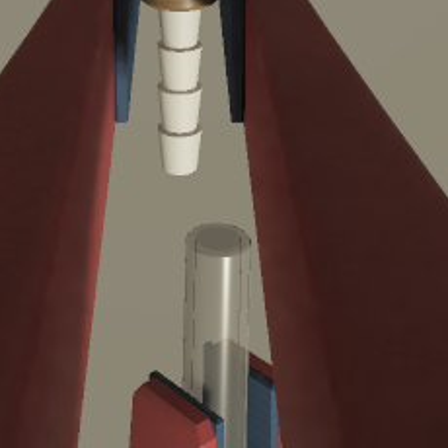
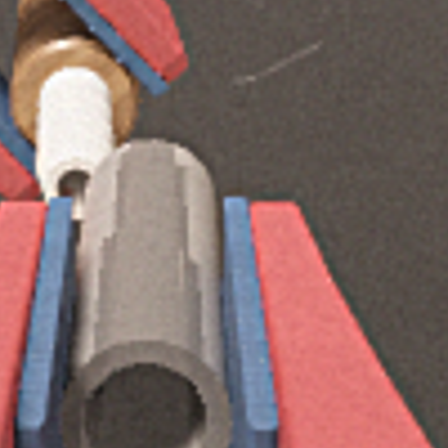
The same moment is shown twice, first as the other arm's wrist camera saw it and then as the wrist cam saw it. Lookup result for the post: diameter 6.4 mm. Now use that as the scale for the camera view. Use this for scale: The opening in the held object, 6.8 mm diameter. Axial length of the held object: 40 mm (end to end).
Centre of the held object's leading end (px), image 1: (218, 238)
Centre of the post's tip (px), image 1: (179, 166)
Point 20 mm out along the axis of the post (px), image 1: (179, 302)
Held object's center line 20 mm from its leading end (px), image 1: (215, 374)
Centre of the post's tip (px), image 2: (76, 188)
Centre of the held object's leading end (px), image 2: (150, 202)
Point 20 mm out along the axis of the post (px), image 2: (77, 278)
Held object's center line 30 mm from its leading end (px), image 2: (147, 355)
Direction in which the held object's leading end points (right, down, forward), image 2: [0.01, -0.16, 0.99]
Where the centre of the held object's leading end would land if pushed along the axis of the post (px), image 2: (145, 156)
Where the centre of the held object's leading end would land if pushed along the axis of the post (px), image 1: (218, 161)
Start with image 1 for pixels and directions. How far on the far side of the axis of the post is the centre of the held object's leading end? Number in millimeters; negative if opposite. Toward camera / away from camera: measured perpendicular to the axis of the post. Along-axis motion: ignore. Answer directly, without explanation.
+1.7
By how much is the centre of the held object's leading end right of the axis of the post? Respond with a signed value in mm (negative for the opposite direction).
+5.6
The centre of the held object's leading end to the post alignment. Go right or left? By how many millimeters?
Left, 5.6 mm
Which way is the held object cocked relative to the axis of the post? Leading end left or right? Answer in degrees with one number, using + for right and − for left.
+1
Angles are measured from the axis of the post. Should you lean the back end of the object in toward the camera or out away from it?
away
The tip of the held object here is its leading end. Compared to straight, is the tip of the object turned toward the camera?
No
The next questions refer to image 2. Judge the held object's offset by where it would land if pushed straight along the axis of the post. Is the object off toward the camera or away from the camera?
toward the camera
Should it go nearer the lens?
No
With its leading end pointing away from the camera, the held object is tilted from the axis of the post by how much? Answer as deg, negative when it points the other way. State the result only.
+1
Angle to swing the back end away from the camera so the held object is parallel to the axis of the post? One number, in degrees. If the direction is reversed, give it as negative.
+1
